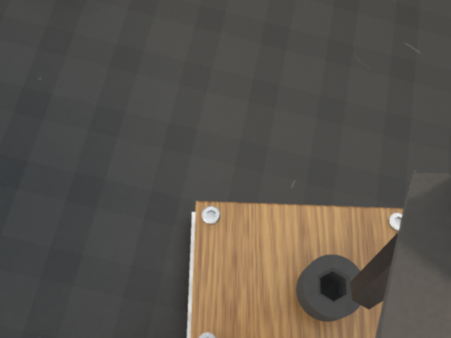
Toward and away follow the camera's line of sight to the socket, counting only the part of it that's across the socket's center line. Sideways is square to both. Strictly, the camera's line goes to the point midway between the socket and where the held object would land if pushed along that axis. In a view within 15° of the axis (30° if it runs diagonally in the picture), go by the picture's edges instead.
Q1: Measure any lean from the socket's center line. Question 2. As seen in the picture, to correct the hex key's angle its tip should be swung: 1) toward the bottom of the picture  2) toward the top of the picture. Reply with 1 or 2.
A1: 2
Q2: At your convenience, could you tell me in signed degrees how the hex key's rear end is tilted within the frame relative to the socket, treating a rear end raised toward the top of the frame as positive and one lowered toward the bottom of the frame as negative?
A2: +5.6°
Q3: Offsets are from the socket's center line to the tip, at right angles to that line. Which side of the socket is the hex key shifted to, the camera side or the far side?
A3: The camera side, 5.5 mm.
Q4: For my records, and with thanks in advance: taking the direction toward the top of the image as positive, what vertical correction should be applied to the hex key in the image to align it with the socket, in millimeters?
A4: +5.7 mm
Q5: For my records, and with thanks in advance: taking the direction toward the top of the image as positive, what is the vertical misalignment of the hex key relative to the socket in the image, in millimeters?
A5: -5.7 mm
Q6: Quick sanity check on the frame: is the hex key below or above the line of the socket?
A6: Below
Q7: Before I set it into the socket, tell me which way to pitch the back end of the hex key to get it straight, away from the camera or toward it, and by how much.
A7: Toward the camera by 3.3°
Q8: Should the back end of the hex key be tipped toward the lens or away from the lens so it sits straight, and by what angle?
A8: Toward the lens, 3.3°
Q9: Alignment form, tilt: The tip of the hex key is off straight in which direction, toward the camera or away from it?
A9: The tip is off straight by 3.3° toward the camera.
